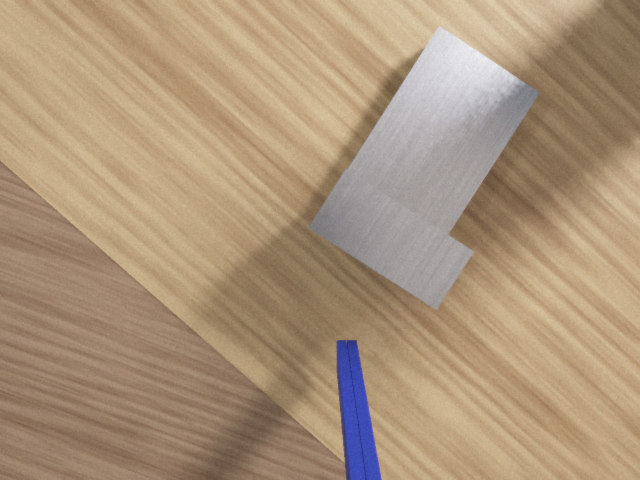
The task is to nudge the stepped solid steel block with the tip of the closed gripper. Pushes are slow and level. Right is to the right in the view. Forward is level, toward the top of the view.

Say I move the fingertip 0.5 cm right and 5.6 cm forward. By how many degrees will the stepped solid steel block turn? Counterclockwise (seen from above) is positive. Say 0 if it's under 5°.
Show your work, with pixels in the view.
The push goes from (346, 353) to (359, 195).
In the view, it goes mostly up.
The center of mass is at (408, 186).
The push's line passes left of the center of mass.
Pushing up, left of the center of mass, turns it clockwise.
Answer: -20
